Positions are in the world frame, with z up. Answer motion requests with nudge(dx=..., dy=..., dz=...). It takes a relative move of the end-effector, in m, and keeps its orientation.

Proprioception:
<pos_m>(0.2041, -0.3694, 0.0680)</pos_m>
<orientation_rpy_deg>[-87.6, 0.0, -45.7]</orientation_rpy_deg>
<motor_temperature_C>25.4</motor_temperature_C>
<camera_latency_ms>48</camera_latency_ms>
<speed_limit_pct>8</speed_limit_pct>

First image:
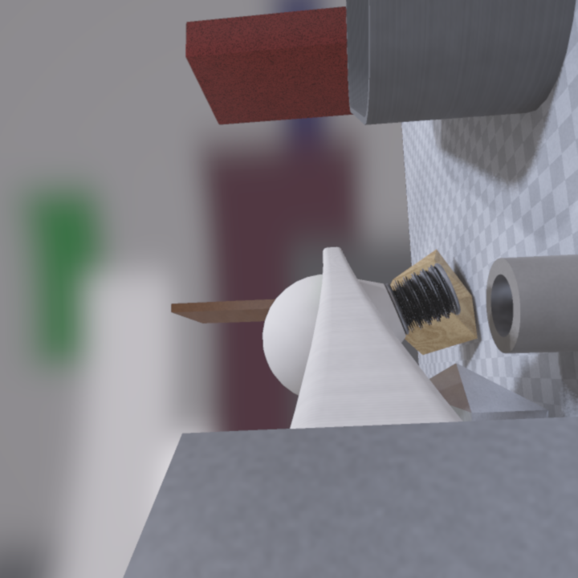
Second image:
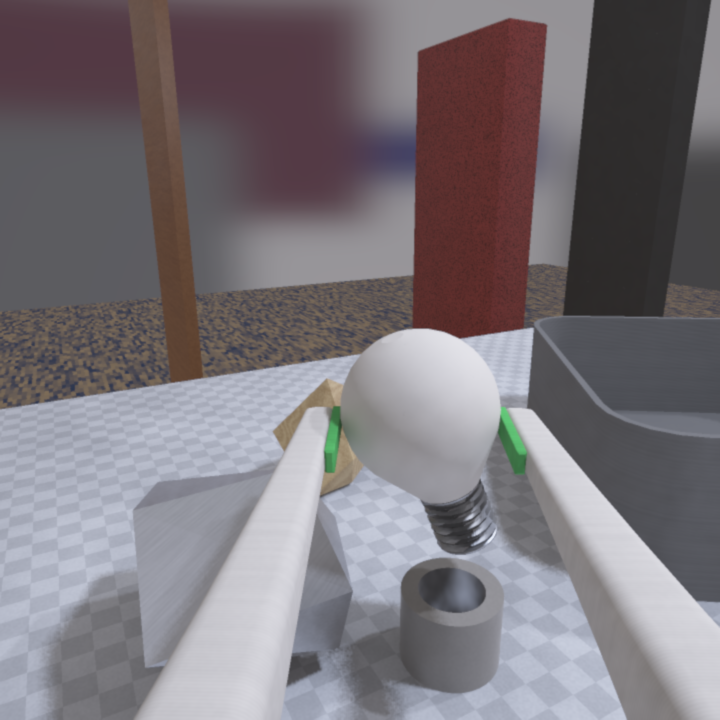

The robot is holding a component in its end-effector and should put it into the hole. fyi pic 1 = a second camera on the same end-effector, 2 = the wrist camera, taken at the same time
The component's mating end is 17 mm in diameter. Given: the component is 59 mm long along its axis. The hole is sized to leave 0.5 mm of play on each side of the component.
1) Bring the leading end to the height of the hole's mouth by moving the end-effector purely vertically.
nudge(dx=0.0000, dy=0.0000, dz=-0.0135)

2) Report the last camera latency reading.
48 ms
